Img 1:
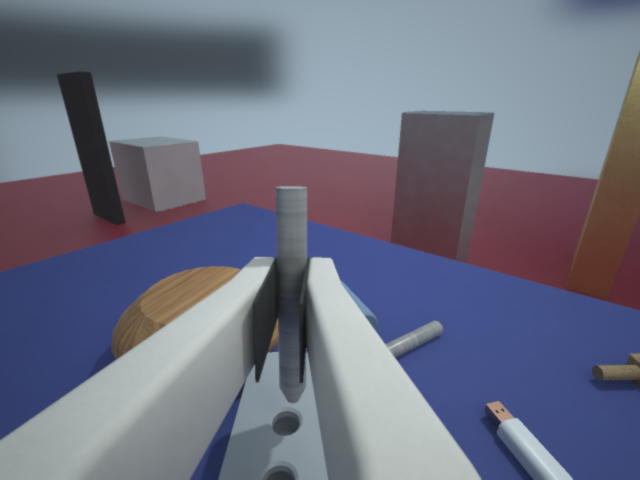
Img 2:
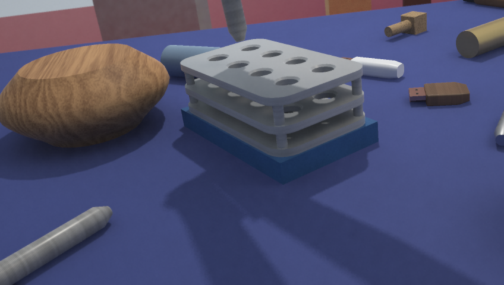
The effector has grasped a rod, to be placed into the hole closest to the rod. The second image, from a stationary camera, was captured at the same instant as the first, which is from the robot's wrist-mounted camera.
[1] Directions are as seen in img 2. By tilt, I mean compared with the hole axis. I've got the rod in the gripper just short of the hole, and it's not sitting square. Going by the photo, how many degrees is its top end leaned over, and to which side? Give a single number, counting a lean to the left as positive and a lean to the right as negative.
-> 5°
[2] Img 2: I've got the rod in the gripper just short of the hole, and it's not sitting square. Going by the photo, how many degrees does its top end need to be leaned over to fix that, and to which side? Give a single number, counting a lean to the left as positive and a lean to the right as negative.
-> -5°
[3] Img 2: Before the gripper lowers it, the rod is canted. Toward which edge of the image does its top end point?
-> Left
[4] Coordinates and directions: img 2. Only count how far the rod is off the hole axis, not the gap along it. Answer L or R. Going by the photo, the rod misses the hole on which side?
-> R
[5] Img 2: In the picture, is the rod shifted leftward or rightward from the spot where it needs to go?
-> It's shifted rightward.
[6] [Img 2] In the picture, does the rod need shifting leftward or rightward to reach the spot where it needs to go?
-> It needs shifting leftward.
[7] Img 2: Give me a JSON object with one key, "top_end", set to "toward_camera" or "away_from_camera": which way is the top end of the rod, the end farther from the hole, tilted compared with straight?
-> {"top_end": "away_from_camera"}
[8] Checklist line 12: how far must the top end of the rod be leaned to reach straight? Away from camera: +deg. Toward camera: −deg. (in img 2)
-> -9°
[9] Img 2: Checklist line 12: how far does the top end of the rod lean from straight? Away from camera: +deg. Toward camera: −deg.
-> 9°
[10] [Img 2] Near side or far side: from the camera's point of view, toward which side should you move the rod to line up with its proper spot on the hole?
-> Near side
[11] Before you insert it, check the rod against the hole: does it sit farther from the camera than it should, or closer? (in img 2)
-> Farther
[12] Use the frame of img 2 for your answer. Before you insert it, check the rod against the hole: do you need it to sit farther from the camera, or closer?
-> Closer
